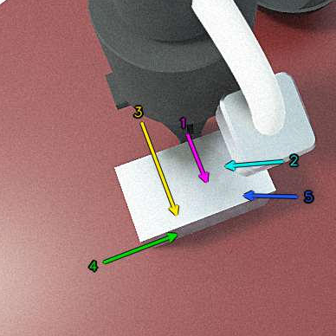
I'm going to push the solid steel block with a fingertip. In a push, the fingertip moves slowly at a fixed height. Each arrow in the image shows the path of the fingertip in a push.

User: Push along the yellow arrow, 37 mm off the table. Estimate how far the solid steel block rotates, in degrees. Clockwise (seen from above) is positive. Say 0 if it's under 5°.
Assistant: -41

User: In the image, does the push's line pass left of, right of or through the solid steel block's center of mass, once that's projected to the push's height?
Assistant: Left of it

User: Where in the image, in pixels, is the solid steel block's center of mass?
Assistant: [195, 188]

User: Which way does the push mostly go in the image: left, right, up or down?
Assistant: down
